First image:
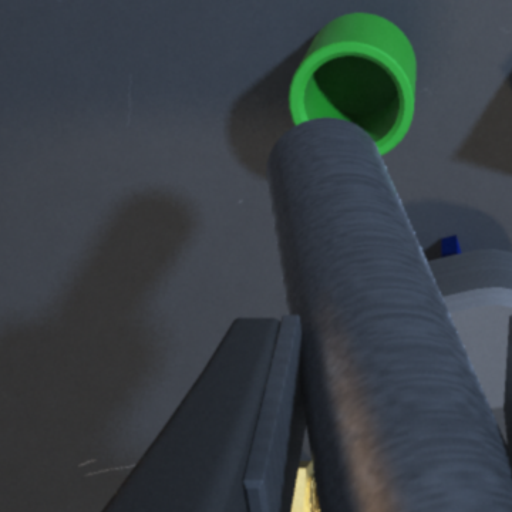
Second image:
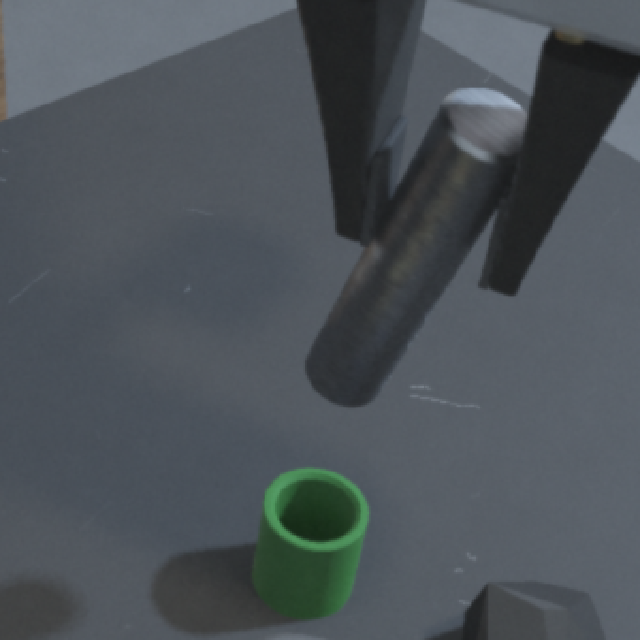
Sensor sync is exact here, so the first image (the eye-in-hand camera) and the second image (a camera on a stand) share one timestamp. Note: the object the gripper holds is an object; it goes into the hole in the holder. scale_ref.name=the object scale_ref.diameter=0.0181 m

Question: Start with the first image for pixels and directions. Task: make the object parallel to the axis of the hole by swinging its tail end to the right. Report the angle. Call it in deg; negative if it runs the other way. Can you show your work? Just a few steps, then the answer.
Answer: Leading end at (323, 167)
50 mm back along its center line: (383, 372)
If it were straight, that would be at (267, 346)
The difference has a component of 120.0 px to the right
At about 9.44 px/mm, that's 120.0 / 9.44 = 12.7 mm
Its tail end leans asin(12.7 / 50) = 15° that way, so its leading end points to the left
Final answer: -15

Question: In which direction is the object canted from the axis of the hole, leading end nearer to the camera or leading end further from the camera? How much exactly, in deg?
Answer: 0°

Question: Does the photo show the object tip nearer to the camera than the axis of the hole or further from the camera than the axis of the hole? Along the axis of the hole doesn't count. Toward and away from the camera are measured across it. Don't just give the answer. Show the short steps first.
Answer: The first image: leading end at (323, 167), hole at (351, 104)
The second image: leading end at (342, 375), hole at (315, 507)
Let g be the gap along the axis, d the offset away from the first image's camera, and s the offset to the right in the first image
s ≈ -1.4 mm
In the first image it looks 10.8 mm out along the axis: 0.31 g + 0.95 d + 0.01 s = 10.8
In the second image it looks 29.8 mm out along the axis: 0.65 g - 0.64 d - 0.42 s = 29.8
Solving: g = 42.5 mm, d = -2.5 mm
Final answer: Nearer
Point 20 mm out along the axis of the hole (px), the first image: (341, 137)
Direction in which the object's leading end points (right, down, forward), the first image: [-0.24, -0.49, 0.84]
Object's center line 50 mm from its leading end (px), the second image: (424, 234)
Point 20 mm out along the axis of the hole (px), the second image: (326, 452)
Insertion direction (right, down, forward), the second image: [-0.05, 0.73, 0.68]
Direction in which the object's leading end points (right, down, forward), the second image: [-0.23, 0.57, 0.79]
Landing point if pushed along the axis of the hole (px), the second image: (318, 498)
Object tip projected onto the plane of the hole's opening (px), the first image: (348, 90)

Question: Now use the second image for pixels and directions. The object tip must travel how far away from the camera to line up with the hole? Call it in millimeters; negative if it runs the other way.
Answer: -3.0

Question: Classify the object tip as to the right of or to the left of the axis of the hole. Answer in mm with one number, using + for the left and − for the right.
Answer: -0.3

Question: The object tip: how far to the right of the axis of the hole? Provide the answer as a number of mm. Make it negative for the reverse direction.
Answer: 0.3
